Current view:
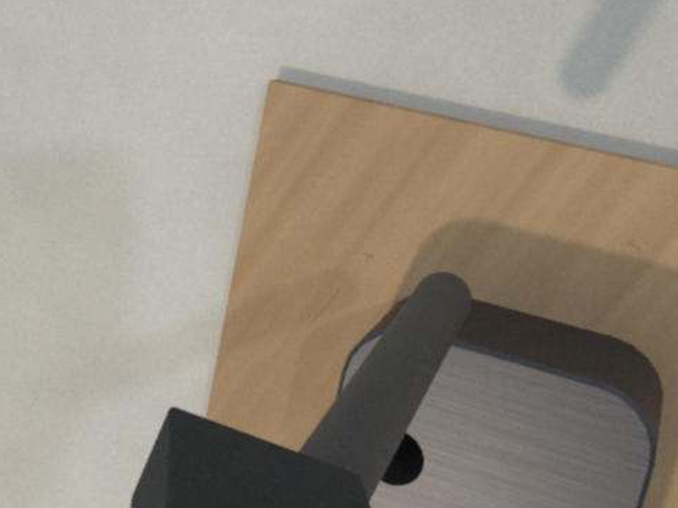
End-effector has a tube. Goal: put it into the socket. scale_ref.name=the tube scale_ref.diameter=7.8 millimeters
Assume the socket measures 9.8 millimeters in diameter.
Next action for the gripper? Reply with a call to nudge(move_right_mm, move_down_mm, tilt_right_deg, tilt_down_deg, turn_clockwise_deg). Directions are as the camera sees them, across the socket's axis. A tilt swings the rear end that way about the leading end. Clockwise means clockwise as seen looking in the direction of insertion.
nudge(-10.1, 32.4, -2, -1, 0)
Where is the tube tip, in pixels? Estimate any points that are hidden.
(443, 298)
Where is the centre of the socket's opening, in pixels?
(393, 457)
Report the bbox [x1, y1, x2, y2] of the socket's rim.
[364, 428, 423, 485]
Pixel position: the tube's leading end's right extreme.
(471, 301)
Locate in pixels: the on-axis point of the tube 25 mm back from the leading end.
(410, 351)
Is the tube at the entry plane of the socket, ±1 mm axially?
No
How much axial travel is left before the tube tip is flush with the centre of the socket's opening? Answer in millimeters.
19.7 mm
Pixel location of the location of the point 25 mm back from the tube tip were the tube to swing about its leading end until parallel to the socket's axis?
(402, 346)
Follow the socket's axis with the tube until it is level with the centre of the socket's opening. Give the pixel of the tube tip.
(468, 269)
